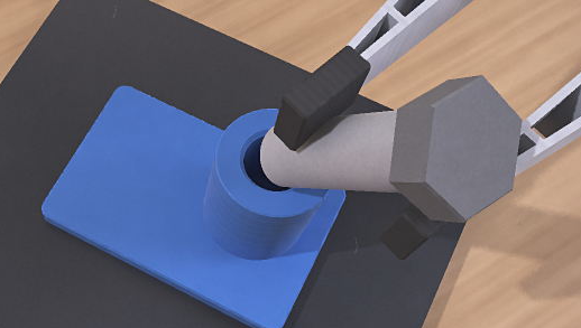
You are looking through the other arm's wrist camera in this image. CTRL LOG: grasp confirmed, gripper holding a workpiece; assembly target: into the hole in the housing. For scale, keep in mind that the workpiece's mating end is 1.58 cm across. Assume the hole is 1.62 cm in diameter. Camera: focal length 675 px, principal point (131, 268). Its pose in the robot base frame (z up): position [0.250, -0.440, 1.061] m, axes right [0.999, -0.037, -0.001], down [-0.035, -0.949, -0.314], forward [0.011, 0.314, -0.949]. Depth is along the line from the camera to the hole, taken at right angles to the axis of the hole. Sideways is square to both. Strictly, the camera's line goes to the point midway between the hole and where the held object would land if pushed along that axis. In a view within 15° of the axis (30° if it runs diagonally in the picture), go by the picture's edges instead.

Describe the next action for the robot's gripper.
Tilt the workpiece's top 32 degrees to the left and 15 degrees away from the viewer, pivoting on its leading end. Shift the workpiece 1 mm to the left and 1 mm away from the viewer. Then push it straight in.
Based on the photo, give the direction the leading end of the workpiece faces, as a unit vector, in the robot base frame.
[-0.37, 0.43, -0.82]
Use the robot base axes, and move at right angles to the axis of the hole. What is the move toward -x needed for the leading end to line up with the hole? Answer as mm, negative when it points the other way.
0
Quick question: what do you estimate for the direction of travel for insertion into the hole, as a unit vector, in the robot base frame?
[0.00, 0.00, -1.00]
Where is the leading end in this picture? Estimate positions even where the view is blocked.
(282, 154)
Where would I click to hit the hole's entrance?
(276, 160)
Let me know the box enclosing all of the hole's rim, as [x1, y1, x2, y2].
[244, 132, 307, 189]
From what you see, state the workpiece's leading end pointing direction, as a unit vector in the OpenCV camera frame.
[-0.39, -0.14, 0.91]
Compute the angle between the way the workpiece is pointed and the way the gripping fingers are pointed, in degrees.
84 degrees
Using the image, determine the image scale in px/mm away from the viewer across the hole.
3.5
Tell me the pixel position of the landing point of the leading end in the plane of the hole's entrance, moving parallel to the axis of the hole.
(277, 166)
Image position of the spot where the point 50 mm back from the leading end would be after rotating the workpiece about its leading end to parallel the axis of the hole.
(343, 18)
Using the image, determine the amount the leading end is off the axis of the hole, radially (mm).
2 mm
